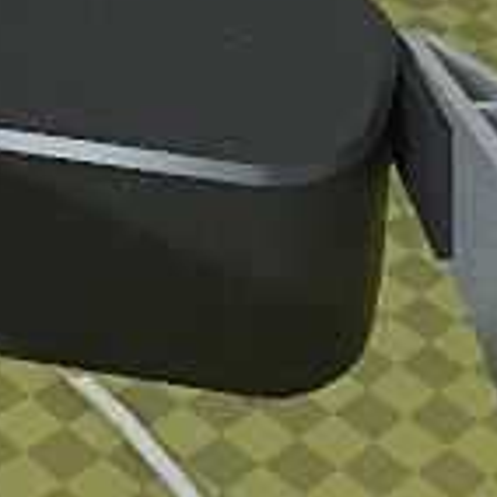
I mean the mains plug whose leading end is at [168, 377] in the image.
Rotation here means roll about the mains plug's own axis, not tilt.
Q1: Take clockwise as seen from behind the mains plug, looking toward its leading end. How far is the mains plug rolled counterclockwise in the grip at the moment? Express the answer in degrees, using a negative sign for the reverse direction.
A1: -16
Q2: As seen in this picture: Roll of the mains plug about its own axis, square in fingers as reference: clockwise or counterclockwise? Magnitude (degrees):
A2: Clockwise, 16 degrees
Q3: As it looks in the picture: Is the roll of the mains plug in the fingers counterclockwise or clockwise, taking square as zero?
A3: Clockwise
